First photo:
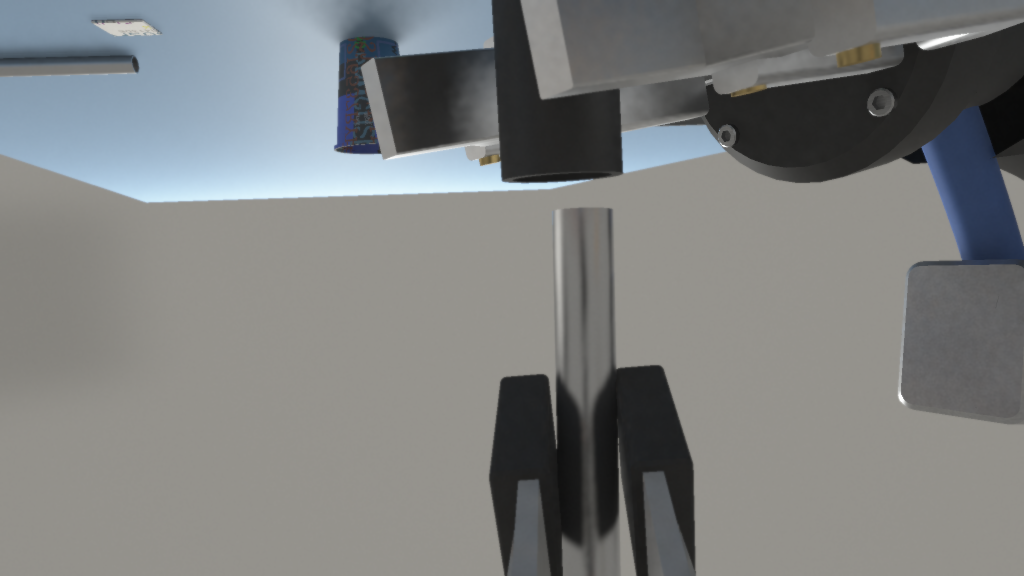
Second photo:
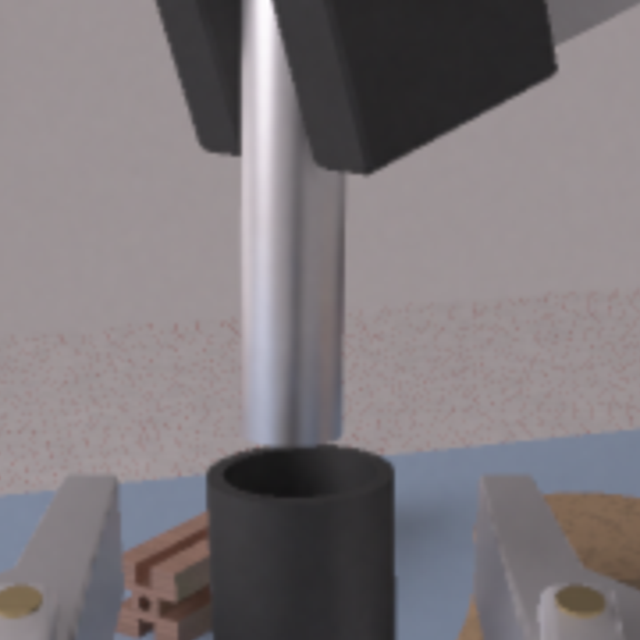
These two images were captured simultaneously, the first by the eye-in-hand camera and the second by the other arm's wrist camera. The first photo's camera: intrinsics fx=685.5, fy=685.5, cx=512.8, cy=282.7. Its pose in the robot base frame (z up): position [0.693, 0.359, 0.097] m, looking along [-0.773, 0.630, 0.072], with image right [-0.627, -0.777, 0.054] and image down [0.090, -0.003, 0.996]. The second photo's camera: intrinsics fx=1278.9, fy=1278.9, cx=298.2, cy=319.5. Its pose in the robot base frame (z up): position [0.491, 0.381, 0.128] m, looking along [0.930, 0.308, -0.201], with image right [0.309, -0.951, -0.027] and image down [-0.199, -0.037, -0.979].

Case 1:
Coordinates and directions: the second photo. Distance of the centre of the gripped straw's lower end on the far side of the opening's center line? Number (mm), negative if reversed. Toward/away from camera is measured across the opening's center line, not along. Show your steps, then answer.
The second photo: tip at [291, 434], opening at [300, 471]
The first photo: tip at [582, 210], opening at [561, 177]
Let g be the gap along the axis, d the offset away from the second photo's camera, and s the offset to the right in the second photo
s ≈ -0.8 mm
In the second photo it looks 3.5 mm out along the axis: 0.95 g + 0.31 d = 3.5
In the first photo it looks 3.0 mm across the axis (right is positive): -0.8 d + 0.6 s = 3.0
Solving: g = 5.1 mm, d = -4.4 mm
Answer: -4.4

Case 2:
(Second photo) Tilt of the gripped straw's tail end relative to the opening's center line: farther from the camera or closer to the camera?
farther

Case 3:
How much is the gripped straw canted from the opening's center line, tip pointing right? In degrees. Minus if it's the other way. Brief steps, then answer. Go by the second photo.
Tip at [291, 434]
30 mm back along its center line: [294, 112]
If it were straight, that would be at [281, 112]
The difference has a component of 12.7 px right
At about 11.07 px/mm, that's 12.7 / 11.07 = 1.1 mm
Its tail end leans asin(1.1 / 30) = 2° that way, so its tip points left
Answer: -2
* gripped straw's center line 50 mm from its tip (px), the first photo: [589, 526]
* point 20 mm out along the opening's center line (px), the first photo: [568, 307]
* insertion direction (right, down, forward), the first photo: [-0.05, -1.00, -0.07]
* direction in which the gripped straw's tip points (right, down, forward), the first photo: [-0.02, -1.00, -0.01]
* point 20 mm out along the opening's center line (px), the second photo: [294, 271]
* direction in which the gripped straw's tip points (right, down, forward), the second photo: [-0.01, 0.99, 0.14]
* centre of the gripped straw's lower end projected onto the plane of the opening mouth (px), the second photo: [292, 486]
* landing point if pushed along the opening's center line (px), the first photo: [580, 178]

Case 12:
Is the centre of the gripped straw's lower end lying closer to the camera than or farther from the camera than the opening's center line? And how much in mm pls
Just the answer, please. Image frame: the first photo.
farther, 3.2 mm

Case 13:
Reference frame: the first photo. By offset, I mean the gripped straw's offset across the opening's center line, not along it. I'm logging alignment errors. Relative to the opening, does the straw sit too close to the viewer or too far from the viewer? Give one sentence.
It sits too far from the viewer.
